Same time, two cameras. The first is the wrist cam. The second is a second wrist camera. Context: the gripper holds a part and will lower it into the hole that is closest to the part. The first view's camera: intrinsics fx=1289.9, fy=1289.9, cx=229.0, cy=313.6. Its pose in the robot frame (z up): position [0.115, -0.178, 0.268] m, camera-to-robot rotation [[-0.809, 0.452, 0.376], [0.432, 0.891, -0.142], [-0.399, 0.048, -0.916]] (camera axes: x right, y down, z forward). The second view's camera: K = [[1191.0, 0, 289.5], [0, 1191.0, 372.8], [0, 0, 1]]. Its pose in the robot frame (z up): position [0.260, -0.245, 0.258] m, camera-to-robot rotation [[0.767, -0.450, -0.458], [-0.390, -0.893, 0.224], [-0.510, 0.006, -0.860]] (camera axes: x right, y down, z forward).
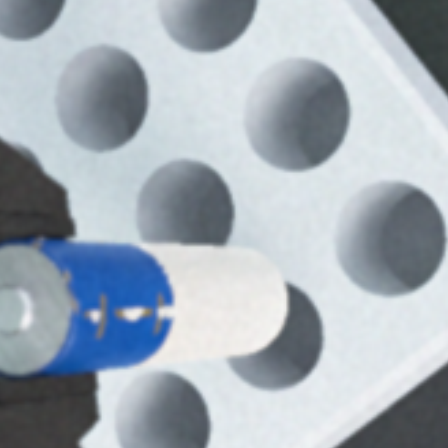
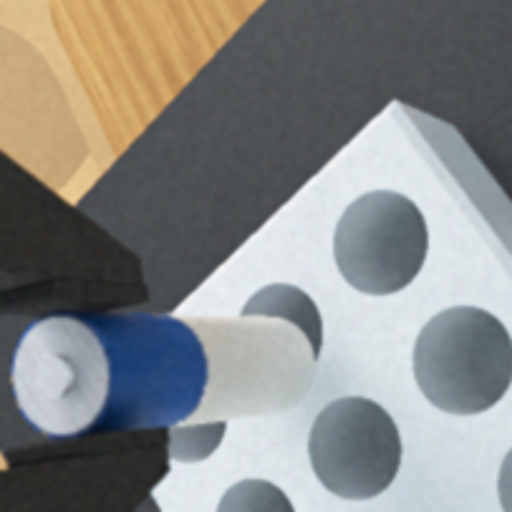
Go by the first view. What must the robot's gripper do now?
Tilt the part's back end 3° toward the viewer, pivoting on its tip. Move the part 5.2 mm toward the bottom of the picture and 1.6 mm toward the viewer. Then guide it straight in.

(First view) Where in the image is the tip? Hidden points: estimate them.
(239, 300)

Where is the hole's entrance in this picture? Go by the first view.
(271, 335)

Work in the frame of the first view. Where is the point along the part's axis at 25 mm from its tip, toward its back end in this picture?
(144, 304)

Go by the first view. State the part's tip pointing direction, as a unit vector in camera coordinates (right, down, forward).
[0.46, -0.03, 0.89]

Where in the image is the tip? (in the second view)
(272, 365)

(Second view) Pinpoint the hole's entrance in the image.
(278, 333)

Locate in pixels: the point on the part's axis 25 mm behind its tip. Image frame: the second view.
(181, 370)

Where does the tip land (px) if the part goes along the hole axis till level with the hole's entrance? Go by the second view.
(291, 365)

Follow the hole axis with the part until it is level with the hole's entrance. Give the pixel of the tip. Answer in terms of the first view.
(255, 299)

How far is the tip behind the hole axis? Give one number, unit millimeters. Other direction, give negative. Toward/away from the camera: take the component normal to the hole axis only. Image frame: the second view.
-2.4

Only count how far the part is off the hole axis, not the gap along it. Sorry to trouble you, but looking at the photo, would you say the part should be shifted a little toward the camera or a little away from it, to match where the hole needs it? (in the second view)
away

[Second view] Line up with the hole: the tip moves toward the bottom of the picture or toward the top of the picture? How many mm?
4.9 mm up

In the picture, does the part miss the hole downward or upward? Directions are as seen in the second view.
It misses downward in the picture.
